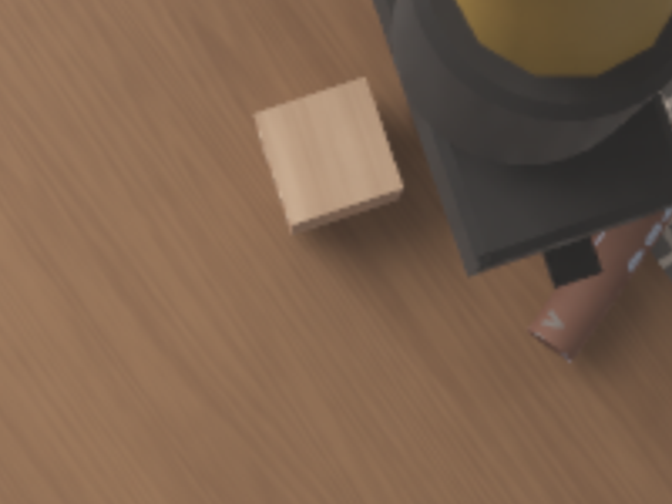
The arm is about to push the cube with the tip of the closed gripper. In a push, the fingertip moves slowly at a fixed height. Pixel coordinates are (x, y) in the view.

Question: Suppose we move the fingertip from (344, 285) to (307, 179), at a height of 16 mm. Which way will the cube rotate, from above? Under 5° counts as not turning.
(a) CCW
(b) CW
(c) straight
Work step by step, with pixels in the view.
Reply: In the view, it goes mostly up.
The center of mass is at (327, 158).
The push's line passes left of the center of mass.
Pushing up, left of the center of mass, turns it clockwise.
Answer: b
